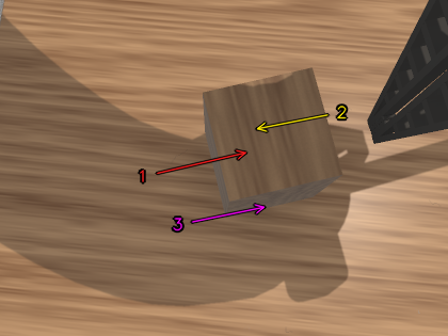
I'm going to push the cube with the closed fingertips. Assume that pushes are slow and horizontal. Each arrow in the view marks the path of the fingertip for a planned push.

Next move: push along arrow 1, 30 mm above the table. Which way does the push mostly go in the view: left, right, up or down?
right

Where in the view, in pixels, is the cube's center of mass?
(264, 150)

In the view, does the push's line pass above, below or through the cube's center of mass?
Through it

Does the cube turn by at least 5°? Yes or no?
No
